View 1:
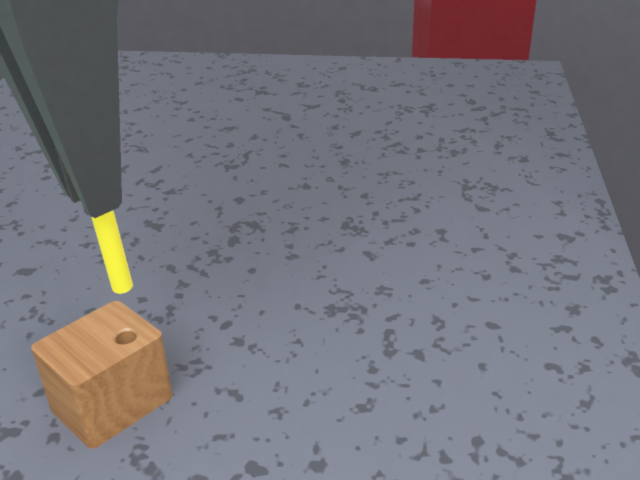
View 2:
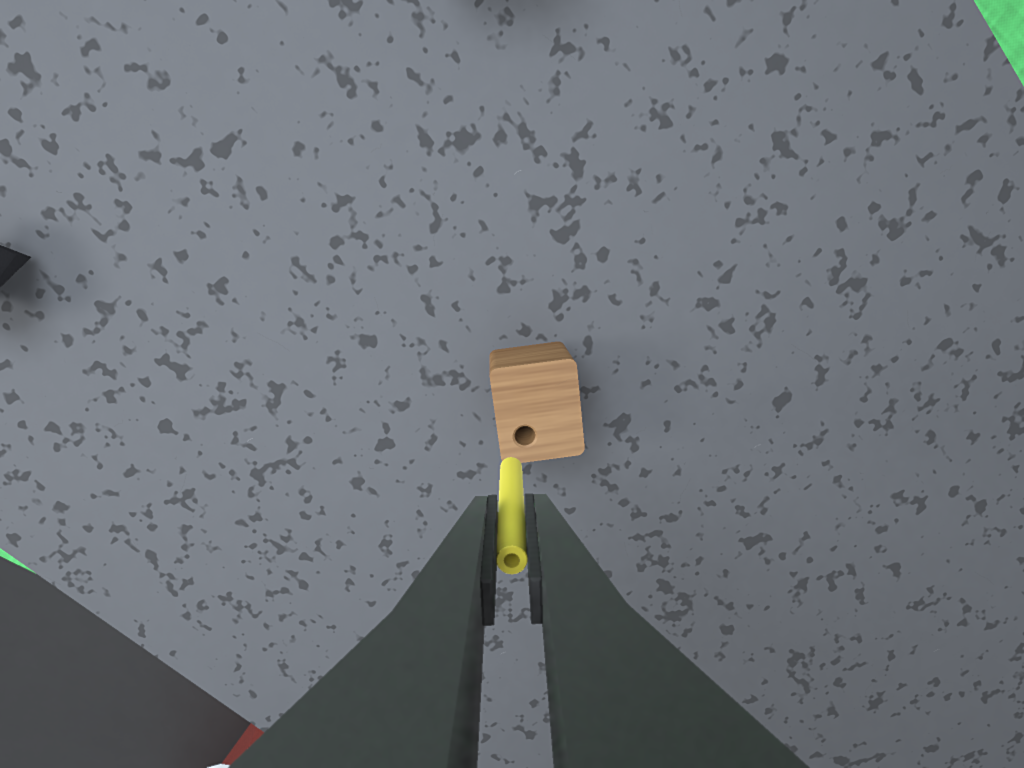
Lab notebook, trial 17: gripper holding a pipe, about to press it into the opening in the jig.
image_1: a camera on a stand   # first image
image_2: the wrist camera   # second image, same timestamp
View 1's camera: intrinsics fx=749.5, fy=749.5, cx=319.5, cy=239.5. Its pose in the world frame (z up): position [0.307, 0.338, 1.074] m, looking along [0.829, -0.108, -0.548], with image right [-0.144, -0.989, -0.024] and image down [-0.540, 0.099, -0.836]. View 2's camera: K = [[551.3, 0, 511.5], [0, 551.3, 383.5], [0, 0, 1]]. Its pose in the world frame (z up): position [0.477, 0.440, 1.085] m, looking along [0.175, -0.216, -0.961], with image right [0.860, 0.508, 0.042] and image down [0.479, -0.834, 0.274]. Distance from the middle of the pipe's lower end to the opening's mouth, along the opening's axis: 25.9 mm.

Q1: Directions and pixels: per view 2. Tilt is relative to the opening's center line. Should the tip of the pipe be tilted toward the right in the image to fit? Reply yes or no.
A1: no

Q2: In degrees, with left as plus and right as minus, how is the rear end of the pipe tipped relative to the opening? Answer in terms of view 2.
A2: +2°

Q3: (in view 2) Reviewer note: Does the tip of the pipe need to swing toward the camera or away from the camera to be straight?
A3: The tip needs to swing 4° toward the camera.

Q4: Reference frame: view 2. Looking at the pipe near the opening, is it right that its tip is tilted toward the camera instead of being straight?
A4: No

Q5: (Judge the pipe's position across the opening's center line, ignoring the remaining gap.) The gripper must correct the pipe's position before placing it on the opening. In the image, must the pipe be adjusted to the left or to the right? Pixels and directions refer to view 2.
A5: To the right

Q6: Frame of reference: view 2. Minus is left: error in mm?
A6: -6.2 mm

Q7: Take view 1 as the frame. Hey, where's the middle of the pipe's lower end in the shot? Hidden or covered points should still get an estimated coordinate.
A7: [122, 286]

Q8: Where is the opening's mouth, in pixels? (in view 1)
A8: [125, 336]

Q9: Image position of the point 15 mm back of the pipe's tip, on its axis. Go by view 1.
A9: [113, 252]

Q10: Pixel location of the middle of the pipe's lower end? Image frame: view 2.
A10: [511, 467]

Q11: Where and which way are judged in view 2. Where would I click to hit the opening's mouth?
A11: [525, 436]

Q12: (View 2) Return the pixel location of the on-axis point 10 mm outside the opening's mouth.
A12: [526, 446]

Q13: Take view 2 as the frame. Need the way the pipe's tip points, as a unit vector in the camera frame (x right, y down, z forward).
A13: [0.00, -0.21, 0.98]

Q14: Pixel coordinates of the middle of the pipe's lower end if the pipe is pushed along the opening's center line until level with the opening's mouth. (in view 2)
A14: [508, 438]

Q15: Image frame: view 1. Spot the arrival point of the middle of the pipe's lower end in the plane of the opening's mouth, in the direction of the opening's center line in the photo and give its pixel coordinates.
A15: [134, 344]

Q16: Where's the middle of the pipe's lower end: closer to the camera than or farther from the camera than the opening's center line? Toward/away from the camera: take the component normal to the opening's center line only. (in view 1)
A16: Closer

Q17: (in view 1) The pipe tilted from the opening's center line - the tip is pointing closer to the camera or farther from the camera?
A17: Farther

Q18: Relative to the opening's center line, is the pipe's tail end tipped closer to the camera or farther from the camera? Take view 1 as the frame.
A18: Closer
